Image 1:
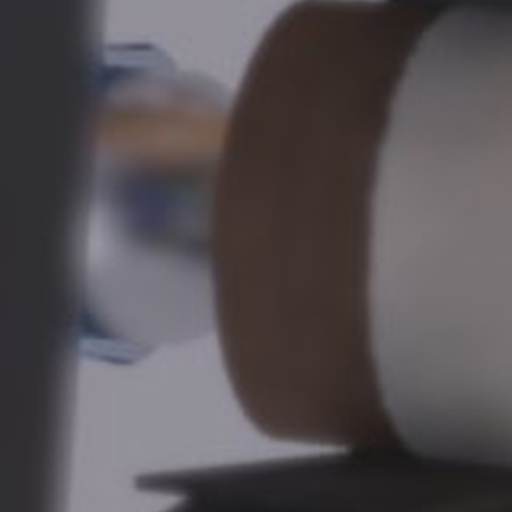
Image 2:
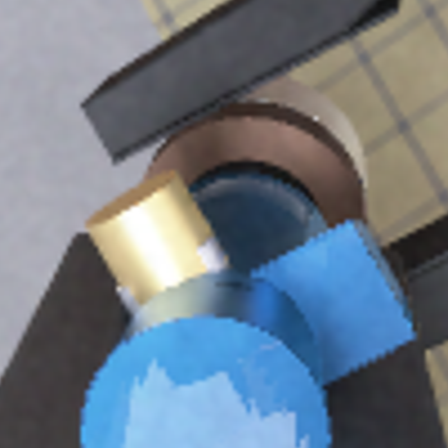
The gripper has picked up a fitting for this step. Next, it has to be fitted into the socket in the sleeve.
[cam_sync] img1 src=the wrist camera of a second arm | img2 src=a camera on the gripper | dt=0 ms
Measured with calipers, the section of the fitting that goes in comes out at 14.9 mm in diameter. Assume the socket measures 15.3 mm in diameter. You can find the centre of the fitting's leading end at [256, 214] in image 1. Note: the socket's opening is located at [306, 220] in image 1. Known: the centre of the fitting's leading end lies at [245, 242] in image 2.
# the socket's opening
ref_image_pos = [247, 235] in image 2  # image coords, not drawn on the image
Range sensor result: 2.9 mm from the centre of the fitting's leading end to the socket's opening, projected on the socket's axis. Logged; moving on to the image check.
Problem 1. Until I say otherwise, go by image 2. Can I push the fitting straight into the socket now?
Yes. It's lined up and straight, so slide it straight in.
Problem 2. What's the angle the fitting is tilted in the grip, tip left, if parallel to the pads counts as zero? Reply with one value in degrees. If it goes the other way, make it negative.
1
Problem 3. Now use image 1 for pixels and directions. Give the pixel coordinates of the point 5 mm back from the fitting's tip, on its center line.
[170, 207]
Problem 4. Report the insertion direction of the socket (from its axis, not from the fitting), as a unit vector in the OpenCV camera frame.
[0.96, 0.10, -0.27]
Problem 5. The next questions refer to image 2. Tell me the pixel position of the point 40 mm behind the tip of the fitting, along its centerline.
[215, 390]
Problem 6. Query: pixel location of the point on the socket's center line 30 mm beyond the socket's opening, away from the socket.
[224, 333]
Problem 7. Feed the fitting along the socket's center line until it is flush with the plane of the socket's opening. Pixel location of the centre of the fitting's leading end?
[247, 234]
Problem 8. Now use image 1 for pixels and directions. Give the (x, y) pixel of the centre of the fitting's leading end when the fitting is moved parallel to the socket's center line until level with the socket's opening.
[306, 218]
